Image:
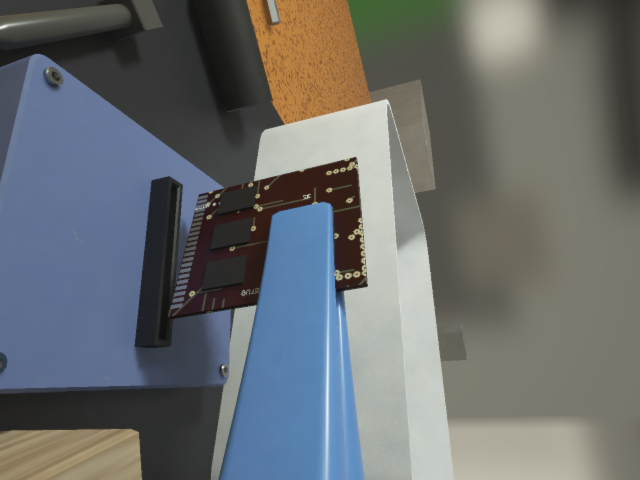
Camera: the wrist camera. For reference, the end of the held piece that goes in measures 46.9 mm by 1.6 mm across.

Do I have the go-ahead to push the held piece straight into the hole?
Not yet. Tilt the held piece's back end 2.0° down in the image and 4.0° closer to the camera, pivoting on its leading end. Twist it 19.1° counterclockwise, as seen from its back end. Shift the held piece 1 mm down in the image and 4 mm closer to the camera. Then push it straight in.
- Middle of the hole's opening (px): [170, 257]
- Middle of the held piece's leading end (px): [186, 250]
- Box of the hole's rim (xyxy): [159, 183, 179, 339]
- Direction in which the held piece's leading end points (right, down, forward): [-0.95, 0.19, 0.23]
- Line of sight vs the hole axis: 52.5°
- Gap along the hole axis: 3 mm
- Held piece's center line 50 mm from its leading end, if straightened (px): [338, 224]
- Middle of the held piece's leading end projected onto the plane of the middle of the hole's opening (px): [178, 251]
